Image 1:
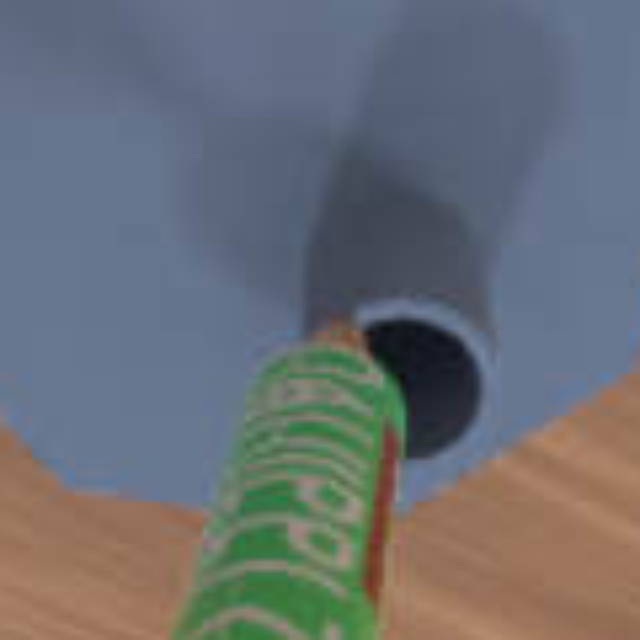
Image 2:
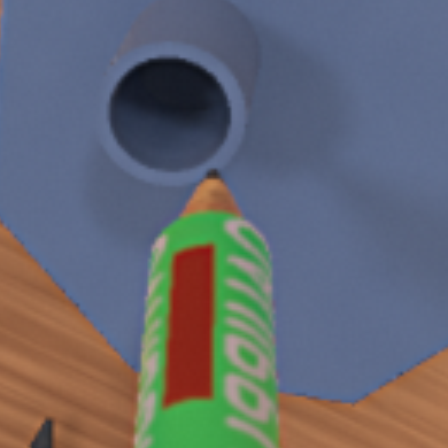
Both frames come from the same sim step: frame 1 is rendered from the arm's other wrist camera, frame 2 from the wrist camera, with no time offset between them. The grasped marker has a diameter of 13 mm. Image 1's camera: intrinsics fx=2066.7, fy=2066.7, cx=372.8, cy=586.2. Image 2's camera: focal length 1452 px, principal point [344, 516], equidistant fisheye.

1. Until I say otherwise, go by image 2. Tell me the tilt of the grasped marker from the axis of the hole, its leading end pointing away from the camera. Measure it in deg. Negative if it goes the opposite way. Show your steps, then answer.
Leading end at [213, 172]
50 mm back along its center line: [207, 415]
If it were straight, that would be at [159, 375]
The difference has a component of 26.2 px away from the camera
At about 9.51 px/mm, that's 26.2 / 9.51 = 2.8 mm
Its rear end leans asin(2.8 / 50) = 3° that way, so its leading end points towards the camera
Final answer: -3
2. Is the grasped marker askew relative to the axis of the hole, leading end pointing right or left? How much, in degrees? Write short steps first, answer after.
Leading end at [213, 172]
50 mm back along its center line: [207, 415]
If it were straight, that would be at [159, 375]
The difference has a component of 58.5 px right
At about 11.01 px/mm, that's 58.5 / 11.01 = 5.3 mm
Its rear end leans asin(5.3 / 50) = 6° that way, so its leading end points left
Final answer: Left, 6°
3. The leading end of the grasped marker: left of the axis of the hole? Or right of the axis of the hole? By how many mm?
Right, 7.1 mm
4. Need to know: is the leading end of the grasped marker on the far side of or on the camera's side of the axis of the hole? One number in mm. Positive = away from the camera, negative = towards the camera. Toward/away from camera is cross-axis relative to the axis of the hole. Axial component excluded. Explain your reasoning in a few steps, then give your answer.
Image 2: leading end at [213, 172], hole at [169, 115]
Image 1: leading end at [345, 318], hole at [401, 391]
Let g be the gap along the axis, d the offset away from image 2's camera, and s the offset to the right in image 2
s ≈ 7.1 mm
In image 2 it looks 4.7 mm out along the axis: 0.35 g + 0.94 d - 0.06 s = 4.7
In image 1 it looks -6.7 mm out along the axis: 0.47 g - 0.82 d - 0.34 s = -6.7
Solving: g = 0.2 mm, d = 5.4 mm
Final answer: +5.4
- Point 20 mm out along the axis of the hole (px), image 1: [408, 505]
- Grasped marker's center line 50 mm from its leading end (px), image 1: [288, 585]
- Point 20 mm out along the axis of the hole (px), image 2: [145, 176]
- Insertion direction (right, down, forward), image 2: [0.02, -0.57, 0.82]
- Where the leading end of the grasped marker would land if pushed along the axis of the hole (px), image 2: [213, 172]
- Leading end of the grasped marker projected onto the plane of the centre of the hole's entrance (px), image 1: [345, 317]
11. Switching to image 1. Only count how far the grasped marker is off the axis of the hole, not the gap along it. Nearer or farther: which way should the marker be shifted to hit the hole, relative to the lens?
Farther
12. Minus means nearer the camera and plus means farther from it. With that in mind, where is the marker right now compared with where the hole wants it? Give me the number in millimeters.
-7.5 mm
